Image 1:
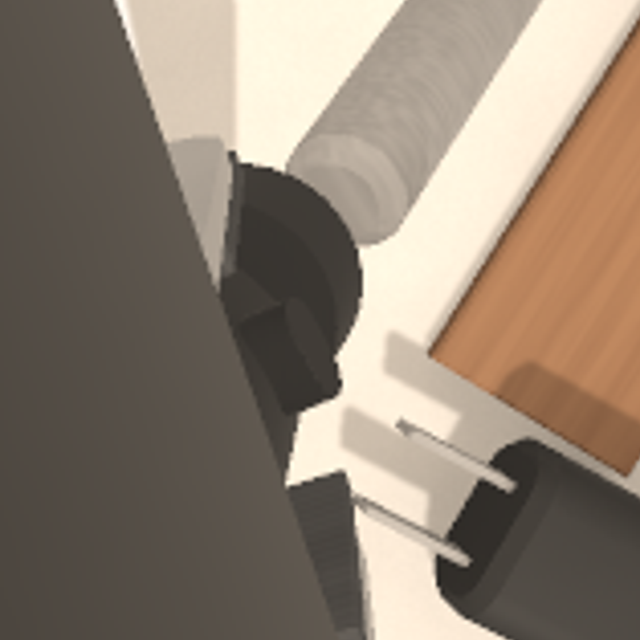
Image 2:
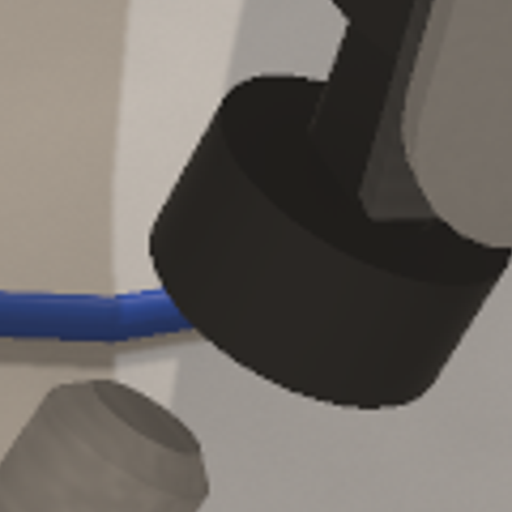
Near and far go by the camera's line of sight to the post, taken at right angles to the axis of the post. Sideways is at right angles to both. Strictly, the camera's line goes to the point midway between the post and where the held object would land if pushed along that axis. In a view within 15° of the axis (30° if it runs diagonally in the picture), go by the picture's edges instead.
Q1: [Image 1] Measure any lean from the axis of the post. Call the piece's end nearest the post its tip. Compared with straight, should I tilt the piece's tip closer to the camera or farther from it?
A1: Closer to the camera.

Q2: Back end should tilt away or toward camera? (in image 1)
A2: away

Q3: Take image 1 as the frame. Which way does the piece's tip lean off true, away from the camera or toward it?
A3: Away

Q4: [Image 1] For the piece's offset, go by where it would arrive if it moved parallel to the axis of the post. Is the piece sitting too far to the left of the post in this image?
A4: Yes

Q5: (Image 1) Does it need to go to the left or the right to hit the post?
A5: right

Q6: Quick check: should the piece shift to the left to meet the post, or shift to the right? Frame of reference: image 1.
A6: It should shift to the right.

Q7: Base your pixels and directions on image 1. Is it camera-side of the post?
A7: No.
